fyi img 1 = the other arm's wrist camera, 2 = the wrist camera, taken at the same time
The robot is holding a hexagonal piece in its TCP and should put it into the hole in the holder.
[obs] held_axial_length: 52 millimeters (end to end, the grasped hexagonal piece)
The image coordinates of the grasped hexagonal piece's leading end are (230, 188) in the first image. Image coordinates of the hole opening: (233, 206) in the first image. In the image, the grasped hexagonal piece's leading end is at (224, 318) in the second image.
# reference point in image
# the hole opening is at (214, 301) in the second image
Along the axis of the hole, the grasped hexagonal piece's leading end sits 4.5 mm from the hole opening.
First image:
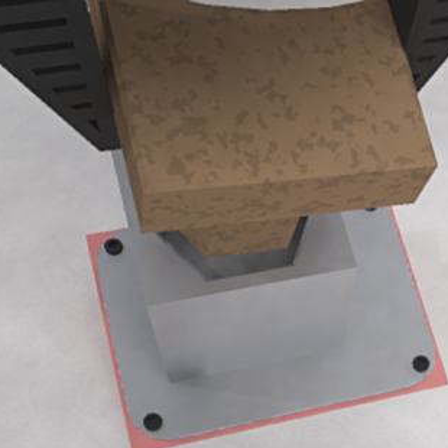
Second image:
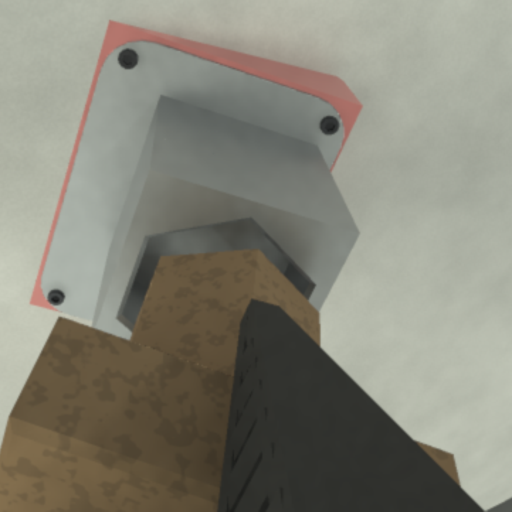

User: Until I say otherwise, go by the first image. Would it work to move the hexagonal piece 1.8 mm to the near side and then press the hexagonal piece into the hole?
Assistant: No. Tilt the hexagonal piece's tail end 8.5° left and 6.1° to the far side, pivoting on its leading end. Then make that move, and push it straight in.
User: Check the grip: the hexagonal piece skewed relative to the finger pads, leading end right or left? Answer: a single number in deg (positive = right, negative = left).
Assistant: -7.4
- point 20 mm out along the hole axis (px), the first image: (229, 152)
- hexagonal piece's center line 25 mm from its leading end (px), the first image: (244, 127)
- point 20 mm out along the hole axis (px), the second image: (219, 373)
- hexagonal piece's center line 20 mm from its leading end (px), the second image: (210, 402)
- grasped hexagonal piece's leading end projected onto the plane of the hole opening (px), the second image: (223, 303)
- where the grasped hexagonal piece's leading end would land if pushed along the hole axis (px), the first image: (231, 199)
